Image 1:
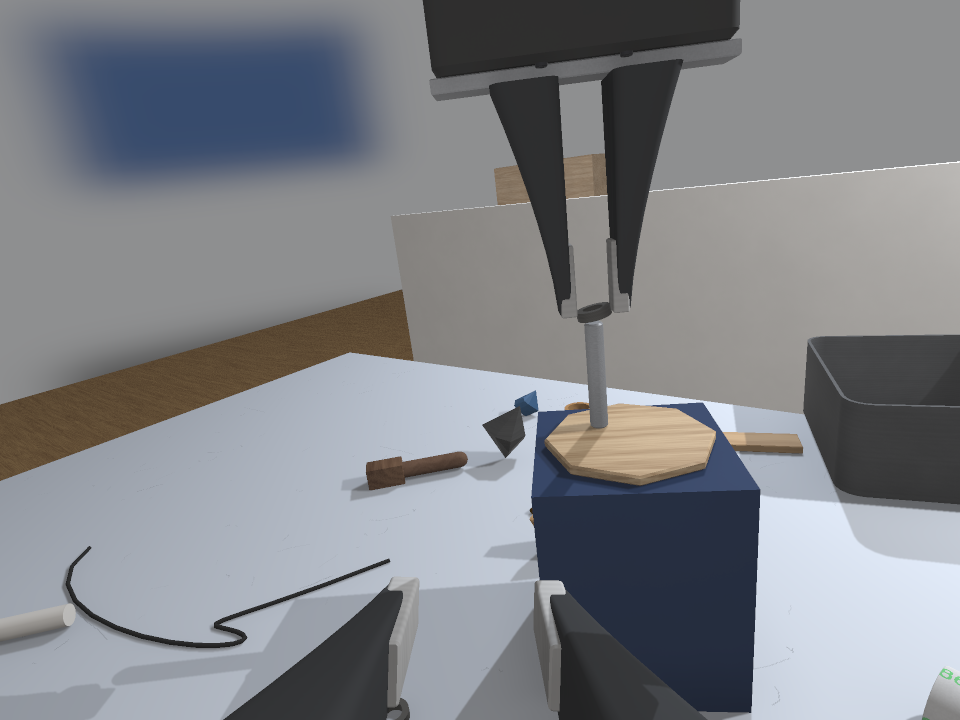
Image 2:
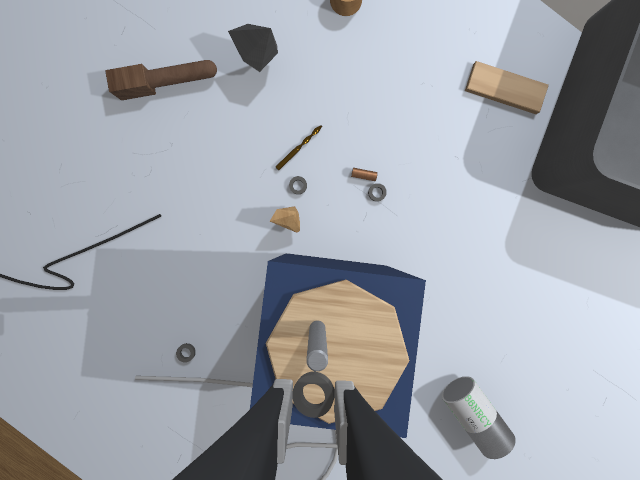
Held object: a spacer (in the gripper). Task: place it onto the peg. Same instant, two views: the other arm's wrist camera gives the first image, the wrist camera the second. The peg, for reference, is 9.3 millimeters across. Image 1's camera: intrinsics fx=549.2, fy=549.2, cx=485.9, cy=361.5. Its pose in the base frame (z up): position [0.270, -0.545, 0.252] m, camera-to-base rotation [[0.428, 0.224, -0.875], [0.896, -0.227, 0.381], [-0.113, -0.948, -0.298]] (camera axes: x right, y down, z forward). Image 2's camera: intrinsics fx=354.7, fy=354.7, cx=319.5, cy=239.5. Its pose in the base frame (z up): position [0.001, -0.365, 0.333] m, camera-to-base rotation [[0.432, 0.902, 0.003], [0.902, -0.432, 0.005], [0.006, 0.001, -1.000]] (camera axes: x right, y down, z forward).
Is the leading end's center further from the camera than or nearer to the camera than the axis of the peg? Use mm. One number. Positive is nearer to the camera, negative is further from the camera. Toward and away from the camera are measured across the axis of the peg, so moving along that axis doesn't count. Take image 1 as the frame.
+10.6
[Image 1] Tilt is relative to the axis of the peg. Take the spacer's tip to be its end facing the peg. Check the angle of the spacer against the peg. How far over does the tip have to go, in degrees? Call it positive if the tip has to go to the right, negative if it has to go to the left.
-11°
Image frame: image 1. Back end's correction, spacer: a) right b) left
a
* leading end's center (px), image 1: (595, 317)
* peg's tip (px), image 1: (593, 322)
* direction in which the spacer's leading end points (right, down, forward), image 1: [0.30, 0.92, 0.26]
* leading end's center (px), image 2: (314, 391)
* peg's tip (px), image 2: (317, 361)
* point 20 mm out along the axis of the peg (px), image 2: (317, 380)
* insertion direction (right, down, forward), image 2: [-0.01, 0.00, 1.00]
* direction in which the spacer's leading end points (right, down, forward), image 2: [0.19, 0.03, 0.98]
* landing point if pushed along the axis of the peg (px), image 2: (315, 386)
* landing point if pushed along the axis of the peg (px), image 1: (595, 327)
